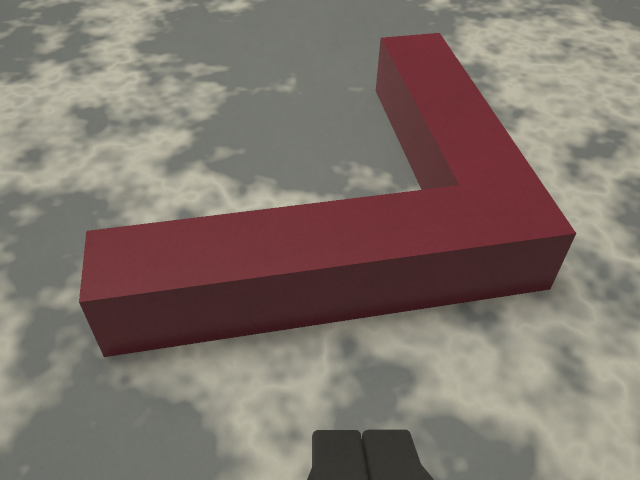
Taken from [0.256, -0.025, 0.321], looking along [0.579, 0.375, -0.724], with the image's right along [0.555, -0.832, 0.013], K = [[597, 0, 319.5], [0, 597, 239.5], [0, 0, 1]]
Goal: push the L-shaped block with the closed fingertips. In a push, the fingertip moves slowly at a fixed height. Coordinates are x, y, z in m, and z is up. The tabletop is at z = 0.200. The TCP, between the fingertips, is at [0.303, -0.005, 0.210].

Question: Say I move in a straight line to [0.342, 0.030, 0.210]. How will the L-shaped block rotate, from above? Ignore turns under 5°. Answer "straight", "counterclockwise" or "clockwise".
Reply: clockwise

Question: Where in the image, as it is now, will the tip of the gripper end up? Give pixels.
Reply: [321, 247]

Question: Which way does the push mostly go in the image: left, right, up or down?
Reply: up

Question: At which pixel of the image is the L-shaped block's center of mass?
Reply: [383, 198]
